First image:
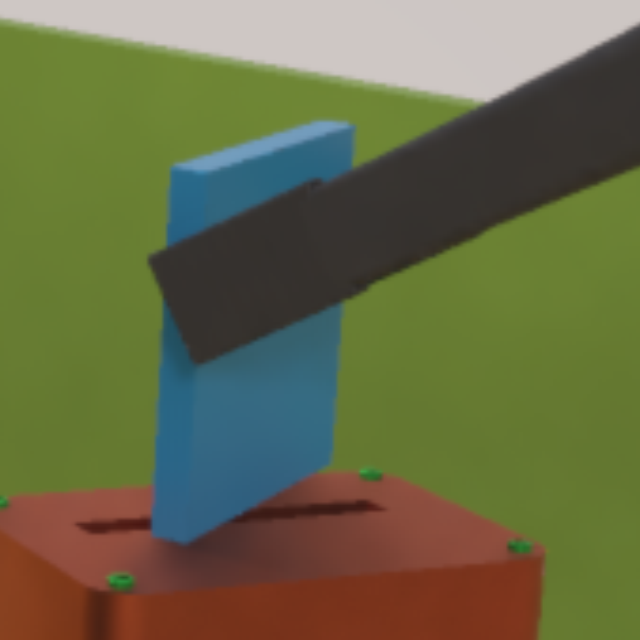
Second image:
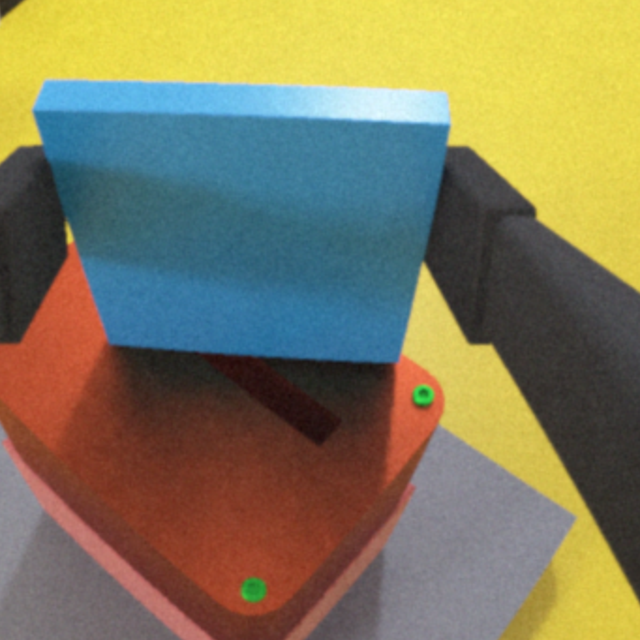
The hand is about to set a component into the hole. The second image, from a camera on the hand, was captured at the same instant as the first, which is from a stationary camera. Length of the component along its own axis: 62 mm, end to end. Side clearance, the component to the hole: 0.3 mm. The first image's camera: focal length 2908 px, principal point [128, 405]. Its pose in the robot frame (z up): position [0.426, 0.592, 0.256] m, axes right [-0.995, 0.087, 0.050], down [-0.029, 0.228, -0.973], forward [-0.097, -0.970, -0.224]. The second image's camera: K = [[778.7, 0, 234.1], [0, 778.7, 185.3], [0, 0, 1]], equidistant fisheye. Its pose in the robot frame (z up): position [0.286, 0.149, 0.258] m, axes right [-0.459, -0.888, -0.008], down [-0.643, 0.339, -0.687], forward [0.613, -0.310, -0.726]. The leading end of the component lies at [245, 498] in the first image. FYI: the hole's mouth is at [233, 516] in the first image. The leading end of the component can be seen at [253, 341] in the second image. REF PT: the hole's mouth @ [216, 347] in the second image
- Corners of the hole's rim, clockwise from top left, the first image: [72, 523], [367, 499], [388, 510], [90, 534]
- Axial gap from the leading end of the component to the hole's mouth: 1.4 mm
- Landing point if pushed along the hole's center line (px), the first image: [244, 506]
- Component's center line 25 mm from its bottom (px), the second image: [248, 265]
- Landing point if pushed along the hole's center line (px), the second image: [253, 344]

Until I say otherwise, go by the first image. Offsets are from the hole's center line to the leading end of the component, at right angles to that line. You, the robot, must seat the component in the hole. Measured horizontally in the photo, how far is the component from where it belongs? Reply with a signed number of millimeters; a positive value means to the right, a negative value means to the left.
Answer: +1.8 mm

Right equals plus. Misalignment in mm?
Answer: 1.8 mm

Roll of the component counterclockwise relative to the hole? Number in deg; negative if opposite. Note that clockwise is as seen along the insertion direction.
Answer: 36

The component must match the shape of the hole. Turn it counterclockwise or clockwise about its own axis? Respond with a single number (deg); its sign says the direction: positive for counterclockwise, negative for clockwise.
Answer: -36
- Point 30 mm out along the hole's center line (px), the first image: [243, 344]

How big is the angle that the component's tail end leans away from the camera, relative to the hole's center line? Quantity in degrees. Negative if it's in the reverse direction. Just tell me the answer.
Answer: -3

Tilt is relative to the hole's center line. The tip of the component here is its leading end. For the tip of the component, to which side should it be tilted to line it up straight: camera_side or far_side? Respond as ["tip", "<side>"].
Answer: ["tip", "camera_side"]

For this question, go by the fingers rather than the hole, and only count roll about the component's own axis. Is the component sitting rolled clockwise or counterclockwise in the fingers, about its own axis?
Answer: Clockwise

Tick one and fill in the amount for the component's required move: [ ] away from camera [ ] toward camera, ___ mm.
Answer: Toward camera, 7.0 mm

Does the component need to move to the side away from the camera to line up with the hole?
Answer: No
